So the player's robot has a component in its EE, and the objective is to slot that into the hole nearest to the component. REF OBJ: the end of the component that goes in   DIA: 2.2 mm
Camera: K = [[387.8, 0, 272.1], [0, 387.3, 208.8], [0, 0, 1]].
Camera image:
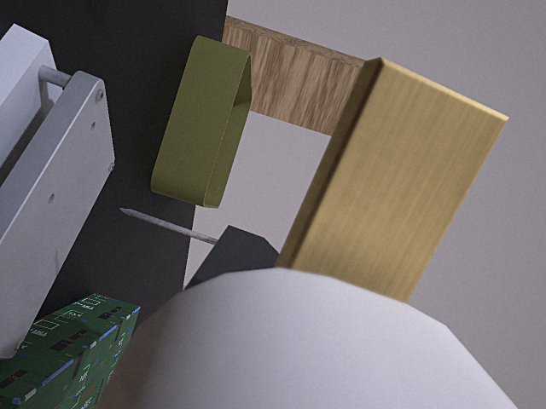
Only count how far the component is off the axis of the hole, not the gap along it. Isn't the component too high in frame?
Yes

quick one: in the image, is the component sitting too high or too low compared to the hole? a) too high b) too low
a

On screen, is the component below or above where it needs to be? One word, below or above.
above

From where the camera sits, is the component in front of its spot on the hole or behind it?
in front
